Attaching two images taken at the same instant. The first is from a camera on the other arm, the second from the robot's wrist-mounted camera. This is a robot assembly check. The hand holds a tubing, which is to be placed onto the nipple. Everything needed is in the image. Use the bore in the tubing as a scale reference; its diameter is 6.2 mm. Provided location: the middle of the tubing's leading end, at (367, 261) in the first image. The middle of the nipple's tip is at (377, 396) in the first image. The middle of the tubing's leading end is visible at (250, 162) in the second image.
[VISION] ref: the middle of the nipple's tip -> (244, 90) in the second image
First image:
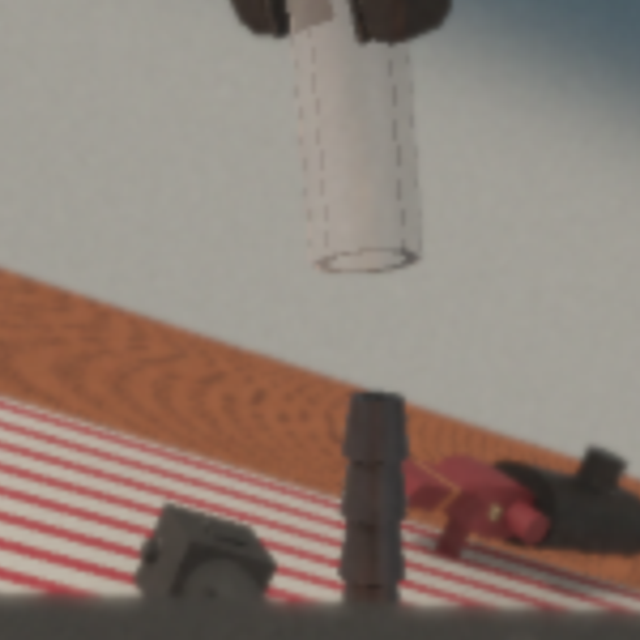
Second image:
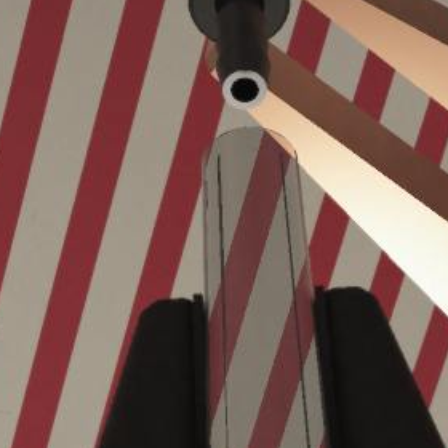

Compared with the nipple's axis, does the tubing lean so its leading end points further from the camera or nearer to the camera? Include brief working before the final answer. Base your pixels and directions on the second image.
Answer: Leading end at (250, 162)
30 mm back along its center line: (266, 415)
If it were straight, that would be at (263, 377)
The difference has a component of 40.9 px further from the camera
At about 9.7 px/mm, that's 40.9 / 9.7 = 4.2 mm
Its rear end leans asin(4.2 / 30) = 8° that way, so its leading end points nearer to the camera
So: Nearer

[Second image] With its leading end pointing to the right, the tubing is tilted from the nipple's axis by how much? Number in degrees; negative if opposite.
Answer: 0

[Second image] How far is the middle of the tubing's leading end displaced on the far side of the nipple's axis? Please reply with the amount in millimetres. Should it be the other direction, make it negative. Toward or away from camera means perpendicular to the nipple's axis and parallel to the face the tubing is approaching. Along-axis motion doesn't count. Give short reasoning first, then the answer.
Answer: The second image: leading end at (250, 162), nipple at (244, 90)
The first image: leading end at (367, 261), nipple at (377, 396)
Let g be the gap along the axis, d the offset away from the second image's camera, and s the offset to the right in the second image
s ≈ 0.1 mm
In the second image it looks 6.9 mm out along the axis: 0.48 g + 0.88 d = 6.9
In the first image it looks 10.9 mm out along the axis: 0.98 g - 0.13 d - 0.14 s = 10.9
Solving: g = 11.4 mm, d = 1.6 mm
So: 1.6
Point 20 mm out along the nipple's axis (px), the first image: (384, 152)
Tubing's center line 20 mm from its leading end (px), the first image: (348, 11)
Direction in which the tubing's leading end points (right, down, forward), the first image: [0.08, 0.96, 0.28]
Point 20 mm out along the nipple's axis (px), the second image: (251, 199)
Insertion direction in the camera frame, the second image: [-0.09, -0.56, 0.82]
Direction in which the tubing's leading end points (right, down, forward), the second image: [-0.09, -0.67, 0.73]
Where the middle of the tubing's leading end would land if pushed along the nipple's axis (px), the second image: (246, 103)
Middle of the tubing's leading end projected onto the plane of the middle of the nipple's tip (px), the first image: (363, 398)
